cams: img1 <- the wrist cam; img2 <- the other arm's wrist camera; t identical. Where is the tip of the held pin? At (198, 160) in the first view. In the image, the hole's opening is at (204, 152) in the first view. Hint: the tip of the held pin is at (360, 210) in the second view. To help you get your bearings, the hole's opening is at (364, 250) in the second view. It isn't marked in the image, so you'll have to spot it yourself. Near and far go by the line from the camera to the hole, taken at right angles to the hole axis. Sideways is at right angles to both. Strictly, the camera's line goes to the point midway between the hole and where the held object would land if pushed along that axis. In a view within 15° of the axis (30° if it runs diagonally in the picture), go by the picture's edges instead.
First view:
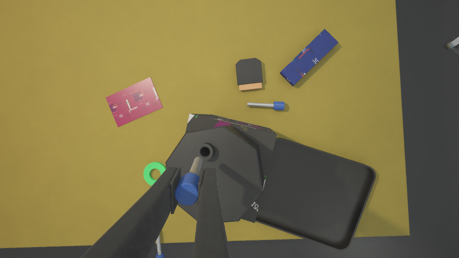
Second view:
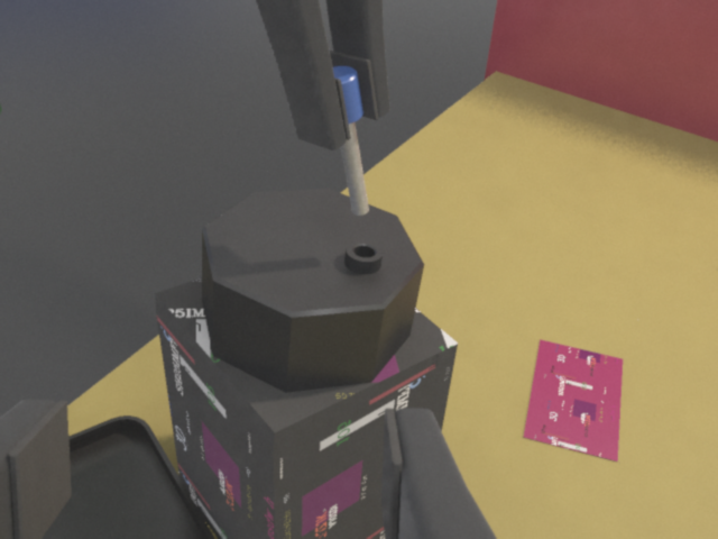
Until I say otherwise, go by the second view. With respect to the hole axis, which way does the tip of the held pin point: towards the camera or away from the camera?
away
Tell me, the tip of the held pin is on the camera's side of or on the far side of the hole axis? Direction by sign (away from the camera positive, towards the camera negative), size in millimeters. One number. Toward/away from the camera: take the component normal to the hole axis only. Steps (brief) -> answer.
The second view: tip at (360, 210), hole at (364, 250)
The first view: tip at (198, 160), hole at (204, 152)
Let g be the gap along the axis, d the offset away from the second view's camera, and s the offset to the right in the second view
s ≈ -3.6 mm
In the second view it looks 14.7 mm out along the axis: 0.82 g + 0.57 d = 14.7
In the first view it looks 7.2 mm out along the axis: 0.32 g + 0.94 d + 0.14 s = 7.2
Solving: g = 16.0 mm, d = 2.7 mm
Answer: 2.7
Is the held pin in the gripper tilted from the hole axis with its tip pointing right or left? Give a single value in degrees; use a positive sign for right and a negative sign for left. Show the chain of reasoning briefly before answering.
Tip at (360, 210)
50 mm back along its center line: (339, 90)
If it were straight, that would be at (377, 86)
The difference has a component of 36.6 px left
At about 2.96 px/mm, that's 36.6 / 2.96 = 12.4 mm
Its rear end leans asin(12.4 / 50) = 14° that way, so its tip points right
Answer: 14
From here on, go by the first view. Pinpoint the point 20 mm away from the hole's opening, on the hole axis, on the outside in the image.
(197, 155)
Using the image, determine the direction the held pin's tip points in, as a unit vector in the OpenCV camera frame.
[-0.02, -0.20, 0.98]
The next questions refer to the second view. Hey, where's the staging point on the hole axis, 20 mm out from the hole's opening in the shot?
(370, 206)
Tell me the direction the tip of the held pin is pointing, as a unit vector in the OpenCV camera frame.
[0.14, 0.76, 0.63]
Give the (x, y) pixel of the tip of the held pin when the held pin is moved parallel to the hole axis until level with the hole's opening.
(355, 245)
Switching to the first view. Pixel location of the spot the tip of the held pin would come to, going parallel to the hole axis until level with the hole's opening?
(204, 157)
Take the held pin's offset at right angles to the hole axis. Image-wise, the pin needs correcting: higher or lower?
Higher
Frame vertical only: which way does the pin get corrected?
Toward the top
